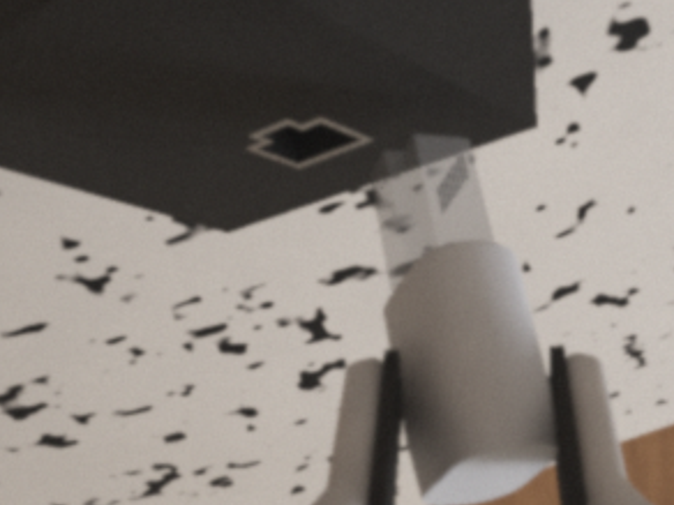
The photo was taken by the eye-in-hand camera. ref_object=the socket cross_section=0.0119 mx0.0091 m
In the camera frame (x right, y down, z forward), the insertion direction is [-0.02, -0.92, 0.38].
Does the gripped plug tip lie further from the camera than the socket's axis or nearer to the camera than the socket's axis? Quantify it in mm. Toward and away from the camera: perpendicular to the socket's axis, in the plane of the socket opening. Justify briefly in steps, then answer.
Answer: Tip at [422, 164], socket at [309, 143]
Gap along the axis ≈ 7.1 mm
Pushed straight in, it lands at [422, 108]
Its miss has a component of 39.0 px nearer to the camera
Scale that way ≈ 3.44 px/mm
Offset = 39.0 / 3.44 = 11.3 mm
Answer: 11.3 mm nearer

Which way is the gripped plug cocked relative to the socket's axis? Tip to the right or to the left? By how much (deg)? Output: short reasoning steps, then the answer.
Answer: Tip at [422, 164]
30 mm back along its center line: [476, 416]
If it were straight, that would be at [421, 436]
The difference has a component of 50.2 px to the right
At about 9.99 px/mm, that's 50.2 / 9.99 = 5.0 mm
Its rear end leans asin(5.0 / 30) = 10° that way, so its tip points to the left
Answer: 10° left

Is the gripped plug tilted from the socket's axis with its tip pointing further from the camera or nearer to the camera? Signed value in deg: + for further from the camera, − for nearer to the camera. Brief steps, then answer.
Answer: If it were straight, the gripped plug would be seen about 68° from end-on
It's seen about 57° from end-on
Its rear end leans 68 - 57 = 11° nearer to the camera, so its tip points further from the camera
Answer: 11

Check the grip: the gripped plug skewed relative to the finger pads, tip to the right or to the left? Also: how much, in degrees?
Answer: 11° left

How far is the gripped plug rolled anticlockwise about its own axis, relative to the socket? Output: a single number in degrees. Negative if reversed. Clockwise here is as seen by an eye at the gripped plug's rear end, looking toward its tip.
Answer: 25

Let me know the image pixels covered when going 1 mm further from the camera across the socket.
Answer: 3.2

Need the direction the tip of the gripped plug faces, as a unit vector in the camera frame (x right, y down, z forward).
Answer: [-0.22, -0.82, 0.53]

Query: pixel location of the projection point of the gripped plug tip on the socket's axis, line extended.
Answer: [306, 197]

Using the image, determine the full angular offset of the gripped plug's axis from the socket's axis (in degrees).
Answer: 15
